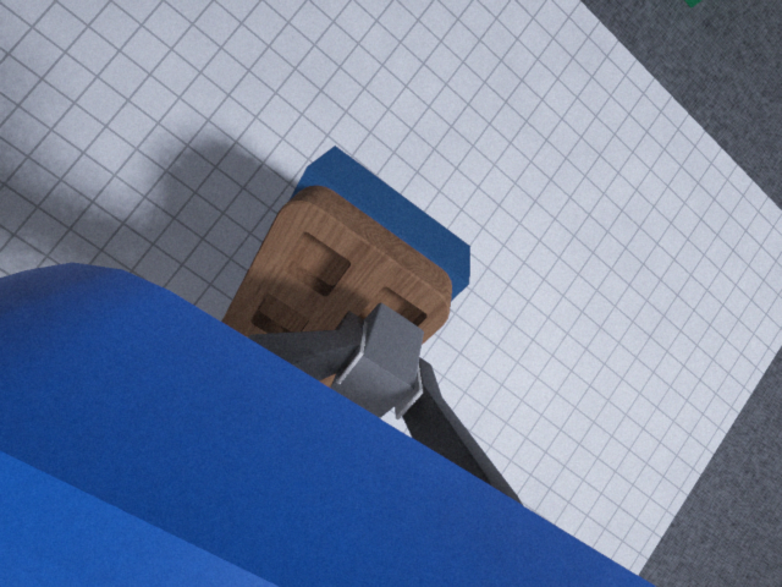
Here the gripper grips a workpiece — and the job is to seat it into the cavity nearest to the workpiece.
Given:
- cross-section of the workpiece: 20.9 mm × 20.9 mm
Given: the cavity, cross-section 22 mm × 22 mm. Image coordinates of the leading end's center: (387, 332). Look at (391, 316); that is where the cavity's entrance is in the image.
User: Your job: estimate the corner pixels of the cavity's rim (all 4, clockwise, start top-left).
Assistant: (384, 285), (429, 315), (398, 345), (356, 318)
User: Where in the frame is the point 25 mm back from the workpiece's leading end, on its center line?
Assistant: (373, 380)
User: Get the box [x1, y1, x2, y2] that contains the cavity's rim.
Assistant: [356, 285, 429, 345]
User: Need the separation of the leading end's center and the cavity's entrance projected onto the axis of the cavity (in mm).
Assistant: 12 mm
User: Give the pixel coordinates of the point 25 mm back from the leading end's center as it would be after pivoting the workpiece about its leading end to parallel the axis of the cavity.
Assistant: (373, 380)
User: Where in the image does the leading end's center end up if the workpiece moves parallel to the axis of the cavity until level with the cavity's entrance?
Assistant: (393, 314)
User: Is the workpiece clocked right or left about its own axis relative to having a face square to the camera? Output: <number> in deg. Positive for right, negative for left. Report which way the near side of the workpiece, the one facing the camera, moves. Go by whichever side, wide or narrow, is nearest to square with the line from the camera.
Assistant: +21.5
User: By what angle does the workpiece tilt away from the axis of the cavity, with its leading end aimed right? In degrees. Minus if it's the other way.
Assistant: -0.1
